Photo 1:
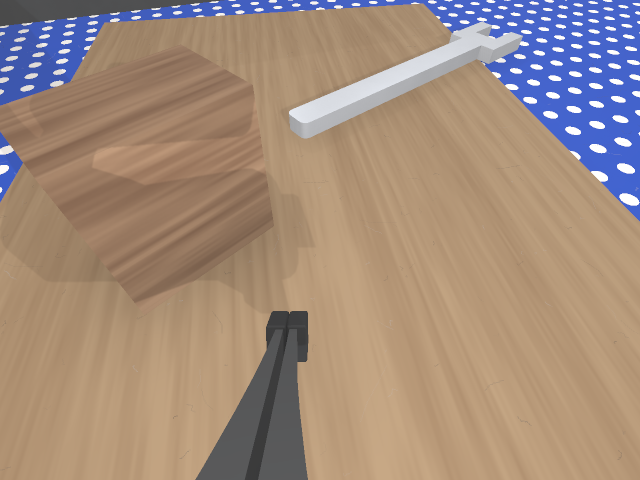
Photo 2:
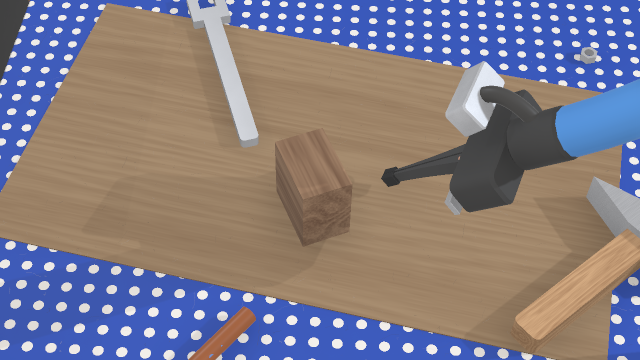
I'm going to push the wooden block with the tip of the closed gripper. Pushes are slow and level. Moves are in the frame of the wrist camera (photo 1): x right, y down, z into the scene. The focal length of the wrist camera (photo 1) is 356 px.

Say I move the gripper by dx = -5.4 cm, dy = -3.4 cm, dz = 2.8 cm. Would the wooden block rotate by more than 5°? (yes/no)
yes

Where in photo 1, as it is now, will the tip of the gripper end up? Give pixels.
(170, 232)

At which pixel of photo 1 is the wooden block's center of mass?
(162, 181)

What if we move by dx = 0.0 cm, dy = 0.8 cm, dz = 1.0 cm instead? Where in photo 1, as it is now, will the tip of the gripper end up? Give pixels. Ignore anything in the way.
(292, 341)

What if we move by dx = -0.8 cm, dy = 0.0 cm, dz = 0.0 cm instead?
(267, 327)

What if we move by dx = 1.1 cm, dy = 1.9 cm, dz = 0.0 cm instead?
(321, 381)

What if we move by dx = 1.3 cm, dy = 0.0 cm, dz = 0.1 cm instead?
(327, 326)
